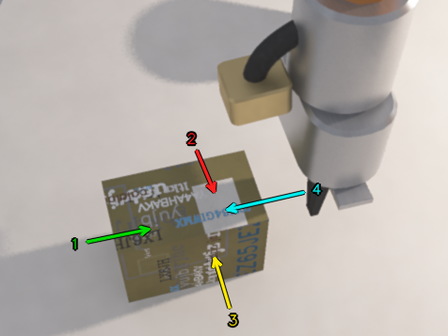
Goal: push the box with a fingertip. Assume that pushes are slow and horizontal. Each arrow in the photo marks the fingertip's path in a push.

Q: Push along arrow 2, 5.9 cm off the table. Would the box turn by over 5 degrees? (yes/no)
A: yes

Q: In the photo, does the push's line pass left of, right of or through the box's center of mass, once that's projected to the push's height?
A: Right of it

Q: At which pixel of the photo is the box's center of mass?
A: (185, 227)

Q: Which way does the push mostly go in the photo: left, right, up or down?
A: down

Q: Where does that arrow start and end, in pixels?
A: From (196, 151) to (214, 191)
